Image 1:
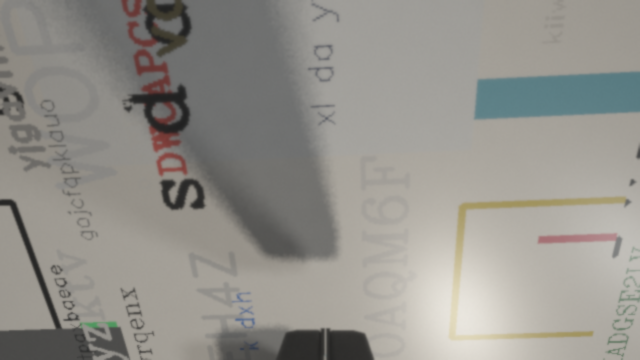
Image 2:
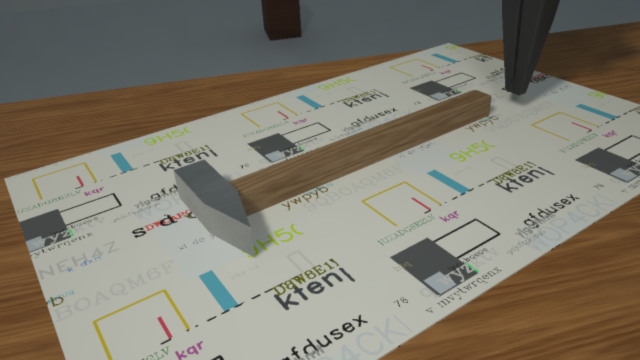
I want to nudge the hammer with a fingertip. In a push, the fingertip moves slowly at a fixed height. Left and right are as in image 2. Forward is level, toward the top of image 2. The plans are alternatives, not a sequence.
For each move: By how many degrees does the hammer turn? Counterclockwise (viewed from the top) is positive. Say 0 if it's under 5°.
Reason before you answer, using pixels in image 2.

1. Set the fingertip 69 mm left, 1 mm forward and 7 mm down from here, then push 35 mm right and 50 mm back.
Center of mass: (241, 191)
Path: (426, 104) to (487, 131)
Looking along the push, its line passes 177 mm left of the center of mass.
Pushing on the left turns it clockwise.
Answer: -15

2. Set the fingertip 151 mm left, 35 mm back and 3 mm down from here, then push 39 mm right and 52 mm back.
Center of mass: (241, 191)
Path: (323, 124) to (382, 157)
Looking along the push, its line passes 91 mm left of the center of mass.
Pushing on the left turns it clockwise.
Answer: -20

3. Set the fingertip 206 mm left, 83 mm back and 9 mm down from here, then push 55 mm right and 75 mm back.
Center of mass: (241, 191)
Path: (240, 167) to (323, 233)
Looking along the push, its line passes 17 mm left of the center of mass.
Pushing on the left turns it clockwise.
Answer: -63

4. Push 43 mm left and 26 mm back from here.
Center of mass: (241, 191)
Path: (515, 92) to (468, 108)
Looking along the push, its line passes 1 mm left of the center of mass.
That leaves almost no lever to turn it.
Answer: 0

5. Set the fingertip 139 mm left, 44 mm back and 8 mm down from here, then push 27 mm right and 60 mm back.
Center of mass: (241, 191)
Path: (339, 134) to (385, 177)
Looking along the push, its line passes 88 mm left of the center of mass.
Pushing on the left turns it clockwise.
Answer: -28

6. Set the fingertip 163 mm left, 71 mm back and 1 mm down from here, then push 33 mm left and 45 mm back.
Center of mass: (241, 191)
Path: (305, 145) to (250, 183)
Looking along the push, its line passes 1 mm left of the center of mass.
The fingertip meets that side 70° from head-on, so it slides along it, and the force ends up left of the center of mass.
That turns it clockwise.
Answer: -18
